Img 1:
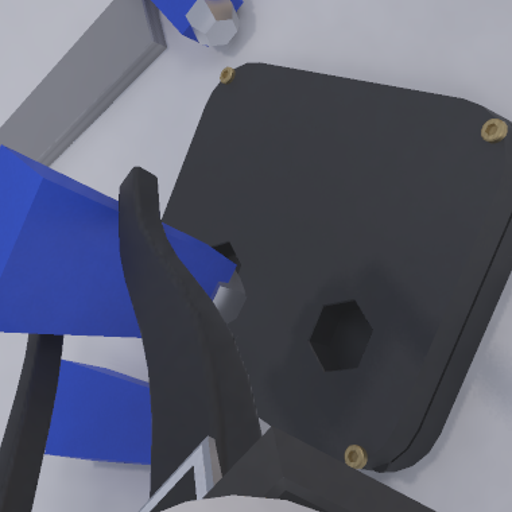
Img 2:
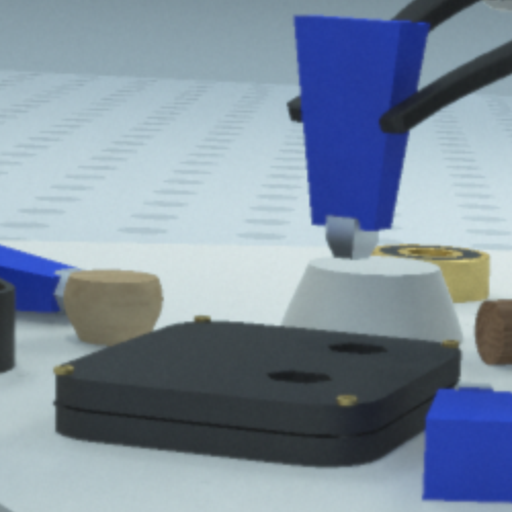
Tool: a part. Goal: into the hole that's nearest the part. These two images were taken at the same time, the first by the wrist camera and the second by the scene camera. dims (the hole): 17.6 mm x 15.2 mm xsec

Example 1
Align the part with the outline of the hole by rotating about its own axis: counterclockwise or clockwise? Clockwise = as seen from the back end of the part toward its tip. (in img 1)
counterclockwise
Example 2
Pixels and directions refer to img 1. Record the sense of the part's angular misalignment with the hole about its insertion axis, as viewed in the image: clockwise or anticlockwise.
clockwise
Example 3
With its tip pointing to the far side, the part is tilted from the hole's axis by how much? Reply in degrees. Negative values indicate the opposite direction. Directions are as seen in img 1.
1
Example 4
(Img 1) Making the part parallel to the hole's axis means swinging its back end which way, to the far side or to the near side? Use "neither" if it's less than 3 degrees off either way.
neither
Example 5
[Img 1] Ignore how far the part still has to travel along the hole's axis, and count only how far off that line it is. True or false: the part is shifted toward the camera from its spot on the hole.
False
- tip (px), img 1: [229, 298]
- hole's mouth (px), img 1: [339, 336]
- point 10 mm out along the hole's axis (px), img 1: [309, 327]
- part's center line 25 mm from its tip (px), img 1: [143, 275]
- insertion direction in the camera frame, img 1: [0.82, 0.24, 0.51]
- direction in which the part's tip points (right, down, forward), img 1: [0.81, 0.23, 0.53]
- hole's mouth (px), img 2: [358, 348]
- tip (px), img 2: [350, 257]
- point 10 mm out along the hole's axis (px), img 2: [359, 311]
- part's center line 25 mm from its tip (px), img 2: [354, 162]
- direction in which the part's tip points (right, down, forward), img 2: [-0.06, 0.98, 0.19]
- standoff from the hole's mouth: 26.0 mm
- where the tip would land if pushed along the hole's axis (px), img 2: [346, 353]
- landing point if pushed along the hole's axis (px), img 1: [309, 320]
